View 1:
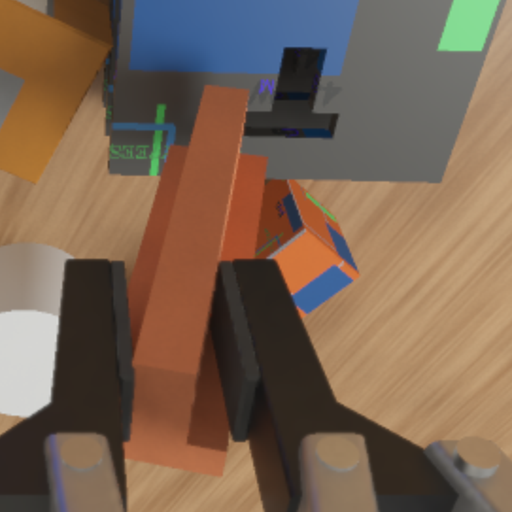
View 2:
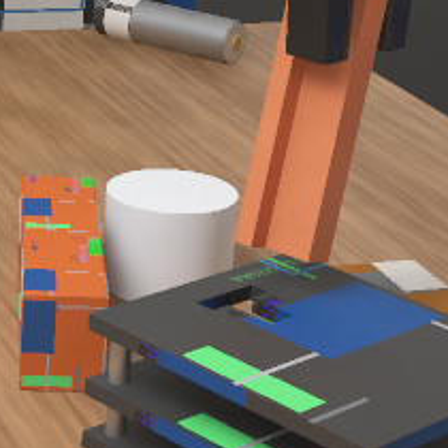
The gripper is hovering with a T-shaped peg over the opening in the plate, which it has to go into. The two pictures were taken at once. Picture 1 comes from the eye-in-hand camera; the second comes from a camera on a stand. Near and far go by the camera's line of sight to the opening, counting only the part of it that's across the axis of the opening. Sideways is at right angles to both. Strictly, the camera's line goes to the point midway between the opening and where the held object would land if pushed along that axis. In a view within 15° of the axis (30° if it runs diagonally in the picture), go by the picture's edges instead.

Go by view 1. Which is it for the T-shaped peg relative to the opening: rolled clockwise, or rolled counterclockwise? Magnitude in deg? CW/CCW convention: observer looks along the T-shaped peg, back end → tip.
counterclockwise, 1.6 deg

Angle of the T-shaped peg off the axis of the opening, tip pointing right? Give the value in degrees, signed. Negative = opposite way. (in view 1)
13.6
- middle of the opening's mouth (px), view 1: [295, 94]
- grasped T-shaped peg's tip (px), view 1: [221, 132]
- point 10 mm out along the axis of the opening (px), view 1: [306, 119]
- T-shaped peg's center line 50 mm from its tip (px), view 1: [183, 304]
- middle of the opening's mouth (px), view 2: [253, 306]
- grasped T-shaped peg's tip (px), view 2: [288, 252]
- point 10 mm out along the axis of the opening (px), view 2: [256, 266]
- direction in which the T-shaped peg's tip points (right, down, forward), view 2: [-0.21, 0.97, 0.09]
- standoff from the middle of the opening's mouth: 9.0 mm
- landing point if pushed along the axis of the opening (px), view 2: [284, 286]
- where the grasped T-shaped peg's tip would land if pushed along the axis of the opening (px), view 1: [214, 109]

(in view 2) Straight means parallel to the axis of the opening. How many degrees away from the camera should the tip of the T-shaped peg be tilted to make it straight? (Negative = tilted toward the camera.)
12.2°

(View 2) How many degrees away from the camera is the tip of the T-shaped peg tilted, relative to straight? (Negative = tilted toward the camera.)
-12.2°
